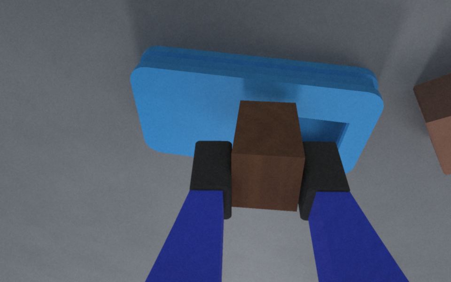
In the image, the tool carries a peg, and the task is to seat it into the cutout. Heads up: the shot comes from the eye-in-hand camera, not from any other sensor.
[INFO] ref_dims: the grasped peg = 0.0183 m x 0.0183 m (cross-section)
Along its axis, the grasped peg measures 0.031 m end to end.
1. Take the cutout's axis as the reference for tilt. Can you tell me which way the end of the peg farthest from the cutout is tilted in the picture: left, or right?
Right

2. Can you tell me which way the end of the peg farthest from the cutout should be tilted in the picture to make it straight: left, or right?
Left

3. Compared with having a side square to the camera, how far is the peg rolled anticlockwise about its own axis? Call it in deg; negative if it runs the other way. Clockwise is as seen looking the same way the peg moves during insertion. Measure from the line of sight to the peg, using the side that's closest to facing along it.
-3

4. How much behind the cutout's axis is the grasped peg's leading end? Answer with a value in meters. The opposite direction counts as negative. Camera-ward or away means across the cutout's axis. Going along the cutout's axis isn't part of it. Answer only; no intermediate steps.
-0.0135

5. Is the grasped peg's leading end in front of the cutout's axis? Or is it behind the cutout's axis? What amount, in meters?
in front, 0.0135 m

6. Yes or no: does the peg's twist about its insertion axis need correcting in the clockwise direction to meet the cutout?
Yes

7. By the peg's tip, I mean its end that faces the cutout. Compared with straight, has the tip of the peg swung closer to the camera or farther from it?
farther

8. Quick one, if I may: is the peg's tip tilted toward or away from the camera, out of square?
Away

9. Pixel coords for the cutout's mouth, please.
[311, 140]

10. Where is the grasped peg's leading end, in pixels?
[266, 125]

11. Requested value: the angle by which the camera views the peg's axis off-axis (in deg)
30 degrees

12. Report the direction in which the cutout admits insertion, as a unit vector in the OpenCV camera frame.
[0.15, -0.72, 0.68]

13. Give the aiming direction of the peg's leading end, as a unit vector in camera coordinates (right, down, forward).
[0.10, -0.53, 0.84]

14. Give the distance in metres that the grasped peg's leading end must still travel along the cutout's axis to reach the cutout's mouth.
0.0063 m

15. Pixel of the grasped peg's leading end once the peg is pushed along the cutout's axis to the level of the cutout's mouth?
[267, 113]
